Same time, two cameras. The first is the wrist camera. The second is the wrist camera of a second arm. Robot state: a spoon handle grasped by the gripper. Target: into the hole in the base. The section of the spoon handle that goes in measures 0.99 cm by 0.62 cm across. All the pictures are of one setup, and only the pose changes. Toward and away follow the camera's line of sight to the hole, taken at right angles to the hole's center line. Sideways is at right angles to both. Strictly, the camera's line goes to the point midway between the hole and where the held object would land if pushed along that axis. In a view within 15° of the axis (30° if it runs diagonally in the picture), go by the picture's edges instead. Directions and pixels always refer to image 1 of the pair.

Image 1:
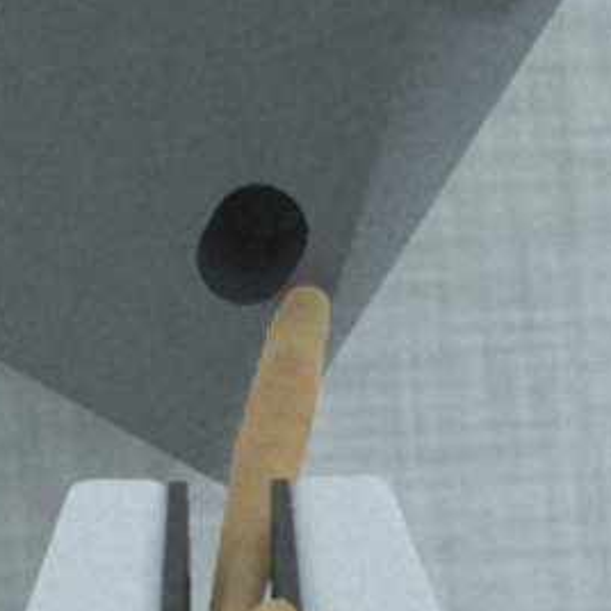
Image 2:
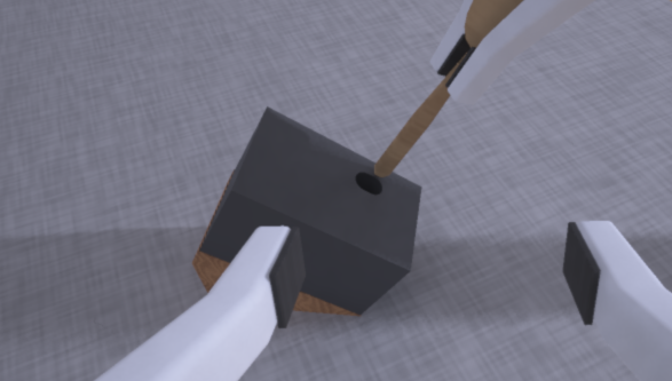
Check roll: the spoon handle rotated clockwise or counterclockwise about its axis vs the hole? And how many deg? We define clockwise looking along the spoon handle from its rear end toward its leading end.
1° counterclockwise
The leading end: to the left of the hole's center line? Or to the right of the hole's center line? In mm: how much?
9 mm right

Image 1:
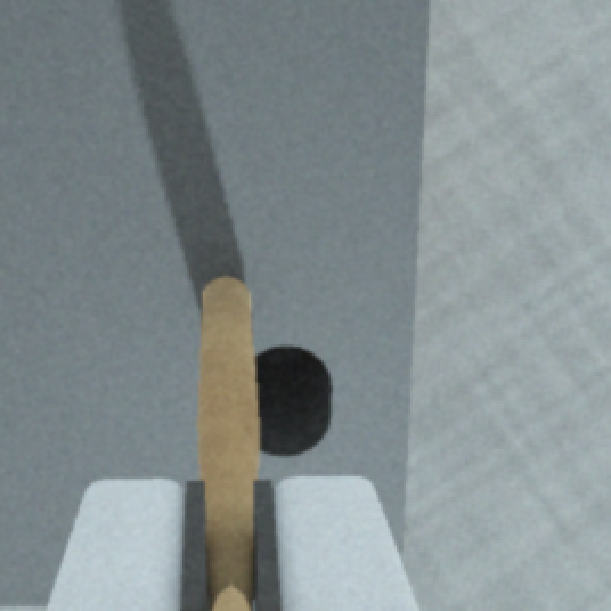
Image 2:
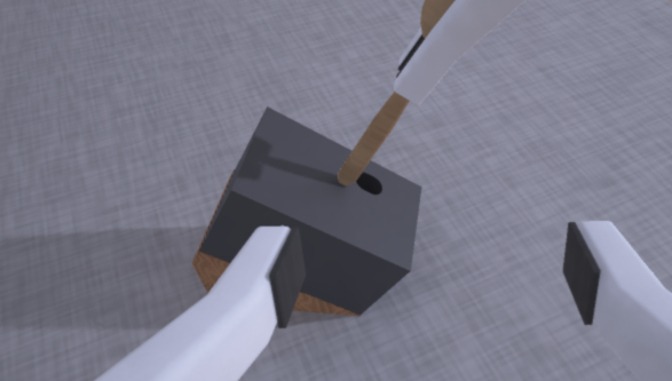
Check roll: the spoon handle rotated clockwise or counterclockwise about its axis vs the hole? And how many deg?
0°
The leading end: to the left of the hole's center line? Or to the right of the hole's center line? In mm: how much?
7 mm left

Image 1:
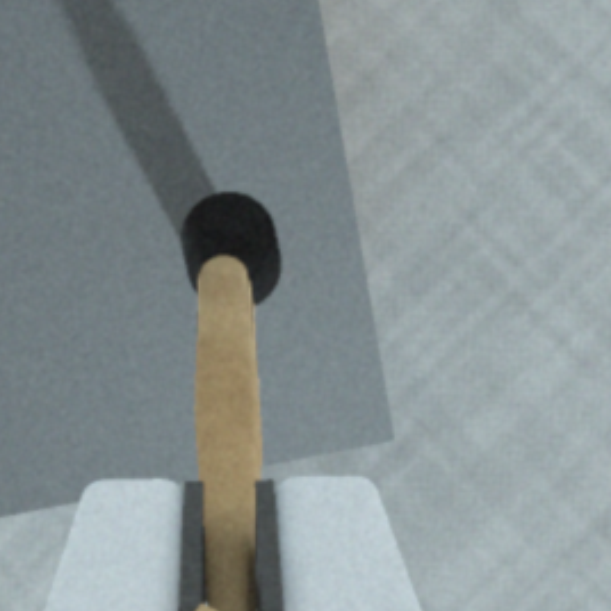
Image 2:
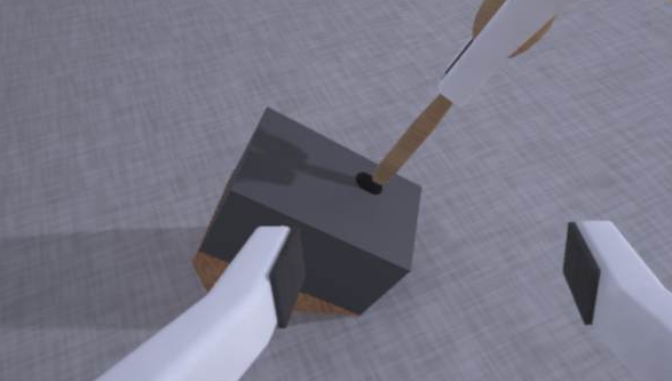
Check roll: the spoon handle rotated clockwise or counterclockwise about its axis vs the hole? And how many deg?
0°
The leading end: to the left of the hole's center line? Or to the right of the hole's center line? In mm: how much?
1 mm left

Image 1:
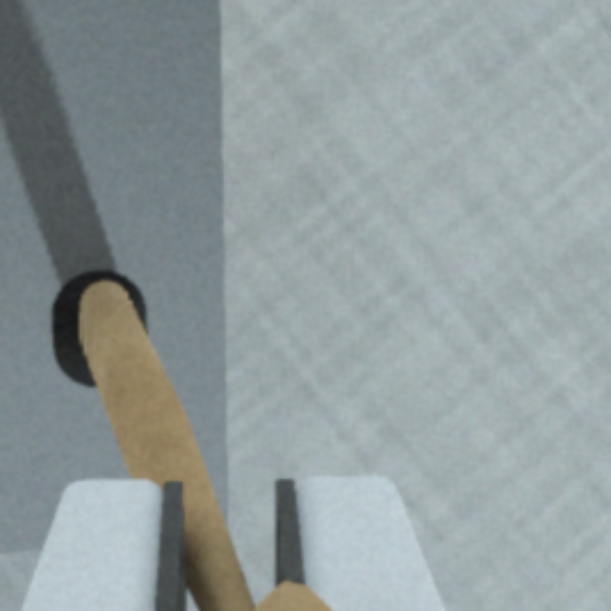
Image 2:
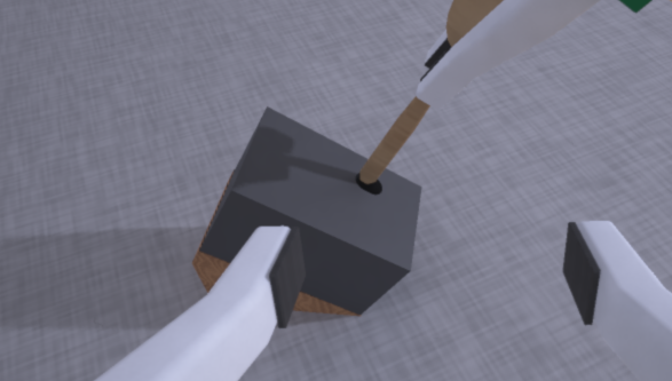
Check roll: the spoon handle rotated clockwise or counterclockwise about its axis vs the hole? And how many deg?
6° clockwise
